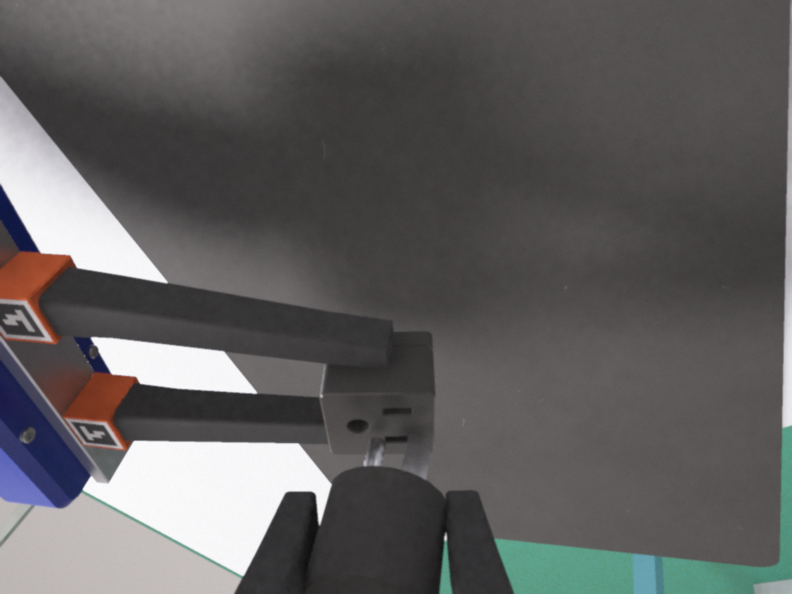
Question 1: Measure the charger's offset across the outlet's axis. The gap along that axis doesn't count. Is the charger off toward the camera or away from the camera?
away from the camera
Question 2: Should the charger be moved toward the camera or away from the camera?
toward the camera
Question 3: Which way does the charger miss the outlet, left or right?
right
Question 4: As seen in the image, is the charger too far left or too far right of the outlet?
Too far right
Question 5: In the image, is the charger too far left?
No
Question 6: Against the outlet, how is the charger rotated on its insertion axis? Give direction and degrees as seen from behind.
Clockwise 7.6°
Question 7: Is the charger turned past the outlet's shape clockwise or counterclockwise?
clockwise
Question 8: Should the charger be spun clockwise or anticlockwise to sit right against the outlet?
anticlockwise
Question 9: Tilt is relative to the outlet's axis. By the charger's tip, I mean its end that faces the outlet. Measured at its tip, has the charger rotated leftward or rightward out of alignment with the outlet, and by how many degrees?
Rightward, 8.9°
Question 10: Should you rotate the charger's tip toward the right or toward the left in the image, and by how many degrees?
Toward the left, 8.9°
